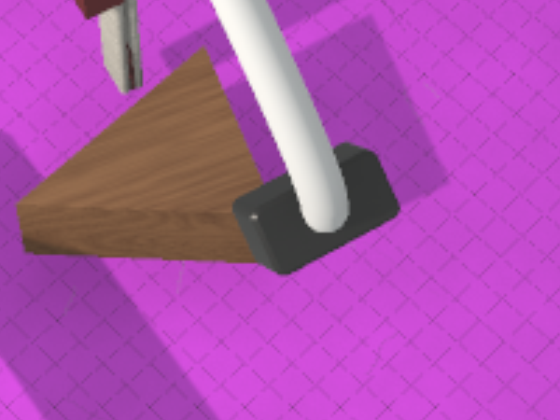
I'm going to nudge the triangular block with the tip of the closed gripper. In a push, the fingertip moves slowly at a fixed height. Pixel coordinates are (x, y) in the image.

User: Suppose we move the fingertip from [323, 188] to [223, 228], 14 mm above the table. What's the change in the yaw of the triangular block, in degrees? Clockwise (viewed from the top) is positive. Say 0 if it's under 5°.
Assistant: 19

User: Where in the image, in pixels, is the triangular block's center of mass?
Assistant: [167, 179]

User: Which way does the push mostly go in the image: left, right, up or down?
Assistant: left
